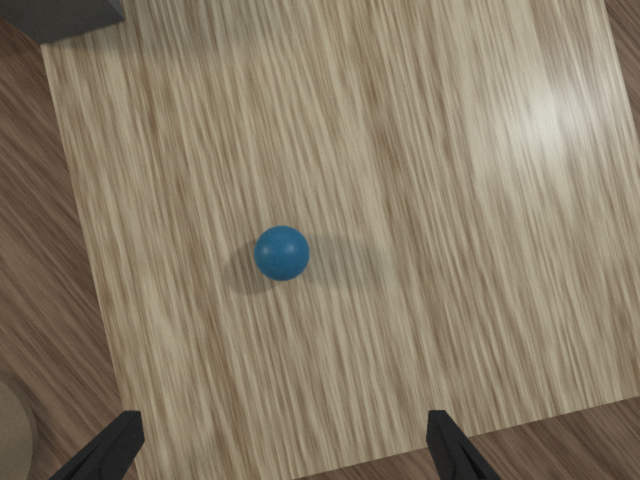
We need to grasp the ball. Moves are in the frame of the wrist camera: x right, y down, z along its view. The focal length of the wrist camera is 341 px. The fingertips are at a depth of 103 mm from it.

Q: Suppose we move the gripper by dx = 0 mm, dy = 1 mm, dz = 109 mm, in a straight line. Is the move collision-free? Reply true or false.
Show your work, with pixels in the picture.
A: Path of the gripper's tip: (285, 425) to (302, 332)
Height above the table: 97 mm to -12 mm
After 95 mm, a finger hits the table at (226, 346).
Answer: false

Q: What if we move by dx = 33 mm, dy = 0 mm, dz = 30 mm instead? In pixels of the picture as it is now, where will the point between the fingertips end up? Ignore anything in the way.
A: (378, 383)

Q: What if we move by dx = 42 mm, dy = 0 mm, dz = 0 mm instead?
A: (425, 425)
